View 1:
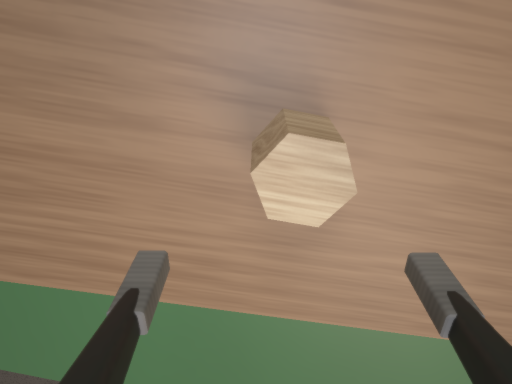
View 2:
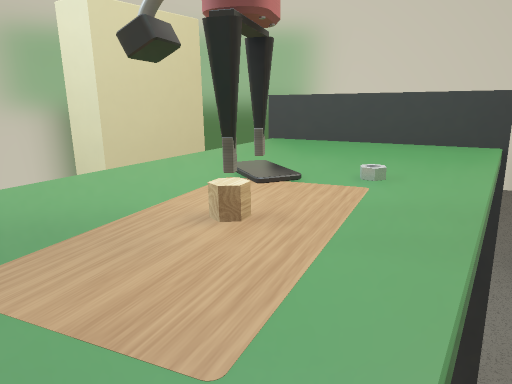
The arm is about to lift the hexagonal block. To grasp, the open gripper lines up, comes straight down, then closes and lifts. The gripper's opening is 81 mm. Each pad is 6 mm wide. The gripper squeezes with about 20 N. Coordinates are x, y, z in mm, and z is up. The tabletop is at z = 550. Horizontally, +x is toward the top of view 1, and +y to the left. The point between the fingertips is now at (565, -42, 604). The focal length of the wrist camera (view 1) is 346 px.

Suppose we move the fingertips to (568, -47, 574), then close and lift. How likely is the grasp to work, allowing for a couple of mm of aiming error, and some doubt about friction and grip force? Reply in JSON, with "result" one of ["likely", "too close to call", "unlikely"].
{"result": "too close to call"}
